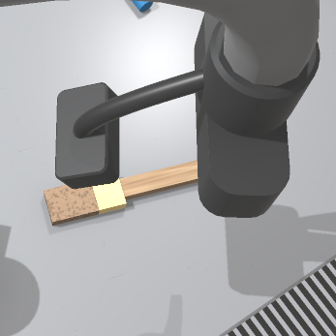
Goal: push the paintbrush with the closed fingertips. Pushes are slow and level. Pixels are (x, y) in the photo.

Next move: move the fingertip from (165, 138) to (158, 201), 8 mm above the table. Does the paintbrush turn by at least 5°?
Yes
